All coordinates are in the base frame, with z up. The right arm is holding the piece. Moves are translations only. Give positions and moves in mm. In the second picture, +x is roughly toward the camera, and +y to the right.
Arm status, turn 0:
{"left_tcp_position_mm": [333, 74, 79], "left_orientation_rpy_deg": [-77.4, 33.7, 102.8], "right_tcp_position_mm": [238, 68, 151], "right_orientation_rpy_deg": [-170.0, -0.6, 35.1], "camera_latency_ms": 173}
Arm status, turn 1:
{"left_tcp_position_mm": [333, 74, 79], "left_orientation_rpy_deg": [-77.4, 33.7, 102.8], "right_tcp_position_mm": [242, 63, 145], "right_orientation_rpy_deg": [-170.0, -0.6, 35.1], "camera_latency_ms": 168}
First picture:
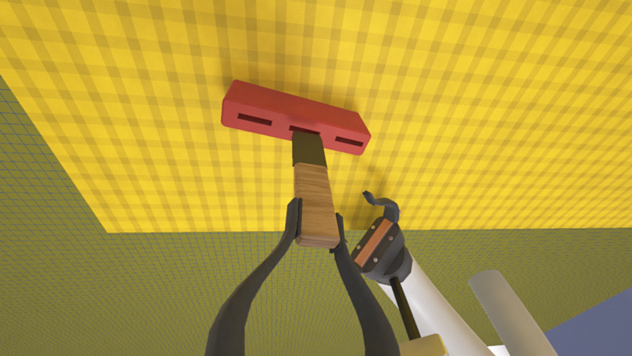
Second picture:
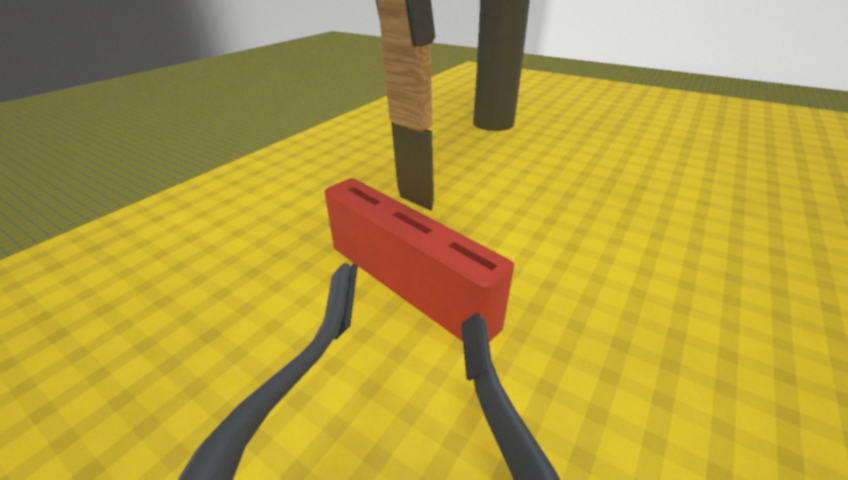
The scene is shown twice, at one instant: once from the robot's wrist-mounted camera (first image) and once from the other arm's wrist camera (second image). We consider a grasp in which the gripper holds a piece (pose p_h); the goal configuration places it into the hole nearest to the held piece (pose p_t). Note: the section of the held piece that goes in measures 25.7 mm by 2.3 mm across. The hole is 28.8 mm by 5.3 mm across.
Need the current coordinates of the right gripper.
[242, 63, 145]
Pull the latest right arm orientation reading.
[-170.0, -0.6, 35.1]
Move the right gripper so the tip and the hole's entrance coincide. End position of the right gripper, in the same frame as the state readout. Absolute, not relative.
[245, 61, 134]
